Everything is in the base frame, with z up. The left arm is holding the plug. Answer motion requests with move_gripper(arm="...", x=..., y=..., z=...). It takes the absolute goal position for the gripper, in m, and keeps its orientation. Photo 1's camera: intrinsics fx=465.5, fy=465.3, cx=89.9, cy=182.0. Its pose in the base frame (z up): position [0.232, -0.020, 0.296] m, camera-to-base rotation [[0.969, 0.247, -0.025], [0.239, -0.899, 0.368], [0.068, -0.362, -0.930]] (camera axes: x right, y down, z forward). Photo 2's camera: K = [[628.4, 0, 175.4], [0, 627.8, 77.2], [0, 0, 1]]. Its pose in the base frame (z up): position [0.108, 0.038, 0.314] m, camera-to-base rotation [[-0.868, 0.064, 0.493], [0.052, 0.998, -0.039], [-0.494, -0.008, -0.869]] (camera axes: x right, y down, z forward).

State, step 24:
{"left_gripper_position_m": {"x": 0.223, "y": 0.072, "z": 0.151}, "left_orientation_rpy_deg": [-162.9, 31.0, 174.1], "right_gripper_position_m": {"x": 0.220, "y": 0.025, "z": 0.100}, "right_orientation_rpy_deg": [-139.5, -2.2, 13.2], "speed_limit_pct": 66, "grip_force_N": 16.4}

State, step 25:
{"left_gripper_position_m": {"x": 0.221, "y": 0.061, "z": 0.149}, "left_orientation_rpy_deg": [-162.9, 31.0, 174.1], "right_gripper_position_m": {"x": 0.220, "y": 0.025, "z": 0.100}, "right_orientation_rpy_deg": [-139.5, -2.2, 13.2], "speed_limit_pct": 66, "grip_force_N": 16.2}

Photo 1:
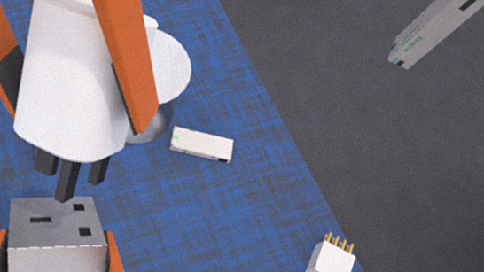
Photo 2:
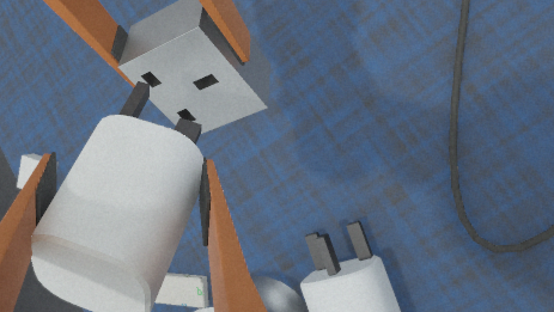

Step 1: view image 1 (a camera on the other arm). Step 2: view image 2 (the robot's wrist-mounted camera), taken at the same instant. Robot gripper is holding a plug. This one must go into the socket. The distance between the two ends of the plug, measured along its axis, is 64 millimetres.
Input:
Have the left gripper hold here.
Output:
move_gripper(arm="left", x=0.221, y=0.061, z=0.149)

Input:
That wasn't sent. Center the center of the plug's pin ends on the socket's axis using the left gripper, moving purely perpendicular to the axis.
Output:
move_gripper(arm="left", x=0.220, y=0.065, z=0.144)
